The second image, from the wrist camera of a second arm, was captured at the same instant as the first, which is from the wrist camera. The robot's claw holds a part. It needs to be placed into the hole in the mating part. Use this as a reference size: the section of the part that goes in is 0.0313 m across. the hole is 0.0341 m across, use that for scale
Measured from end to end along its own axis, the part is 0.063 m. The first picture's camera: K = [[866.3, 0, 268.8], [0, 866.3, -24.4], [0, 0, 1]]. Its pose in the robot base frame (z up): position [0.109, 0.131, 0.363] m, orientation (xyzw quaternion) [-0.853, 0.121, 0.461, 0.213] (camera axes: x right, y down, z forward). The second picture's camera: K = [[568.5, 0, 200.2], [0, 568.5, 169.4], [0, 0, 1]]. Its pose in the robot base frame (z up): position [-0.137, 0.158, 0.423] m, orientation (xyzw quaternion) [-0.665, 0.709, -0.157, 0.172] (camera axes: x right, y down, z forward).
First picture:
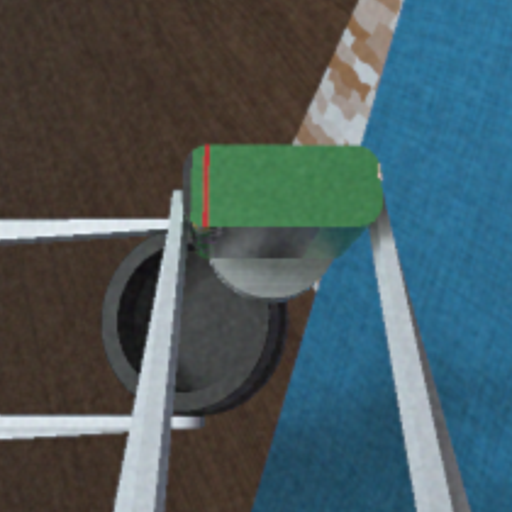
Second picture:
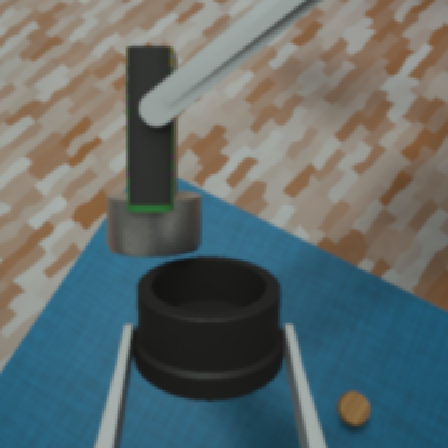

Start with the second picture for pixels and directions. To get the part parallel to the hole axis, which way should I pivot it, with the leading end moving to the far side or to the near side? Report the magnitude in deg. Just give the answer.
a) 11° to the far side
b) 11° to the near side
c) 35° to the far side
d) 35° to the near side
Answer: a
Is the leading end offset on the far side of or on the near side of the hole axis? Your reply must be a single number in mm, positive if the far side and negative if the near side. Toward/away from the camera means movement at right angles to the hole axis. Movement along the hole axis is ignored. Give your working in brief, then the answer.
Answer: The second picture: leading end at [154, 247], hole at [208, 284]
The first picture: leading end at [269, 236], hole at [184, 315]
Let g be the gap along the axis, d the offset away from the second picture's camera, and s the offset to the right in the second picture
s ≈ -16.8 mm
In the second picture it looks 11.9 mm out along the axis: 0.9 g + 0.44 d + 0.02 s = 11.9
In the first picture it looks -15.6 mm out along the axis: 0.24 g - 0.93 d - 0.26 s = -15.6
Solving: g = 2.8 mm, d = 22.2 mm
=> 22.2
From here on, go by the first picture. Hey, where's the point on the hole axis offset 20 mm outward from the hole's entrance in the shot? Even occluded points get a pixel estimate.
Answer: [163, 310]
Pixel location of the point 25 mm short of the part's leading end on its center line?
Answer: [273, 219]
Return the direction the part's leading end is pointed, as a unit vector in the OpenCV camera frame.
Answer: [-0.04, 0.42, 0.91]
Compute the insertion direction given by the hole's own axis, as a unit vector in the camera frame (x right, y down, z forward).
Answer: [0.15, 0.41, 0.90]
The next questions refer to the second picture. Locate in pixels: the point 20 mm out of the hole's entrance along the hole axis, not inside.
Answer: [208, 220]
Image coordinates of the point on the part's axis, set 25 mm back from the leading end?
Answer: [154, 172]
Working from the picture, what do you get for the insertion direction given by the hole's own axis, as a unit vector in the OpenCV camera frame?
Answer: [0.00, 0.97, 0.25]
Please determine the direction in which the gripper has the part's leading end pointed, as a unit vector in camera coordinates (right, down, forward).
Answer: [0.00, 1.00, 0.07]
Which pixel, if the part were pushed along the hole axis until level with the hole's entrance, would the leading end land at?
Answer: [154, 255]
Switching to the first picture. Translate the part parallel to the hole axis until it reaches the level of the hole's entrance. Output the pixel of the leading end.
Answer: [270, 237]
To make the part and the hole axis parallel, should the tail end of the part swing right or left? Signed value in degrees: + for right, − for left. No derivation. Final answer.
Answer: -11
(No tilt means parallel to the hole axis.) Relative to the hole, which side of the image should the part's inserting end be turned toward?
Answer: Right
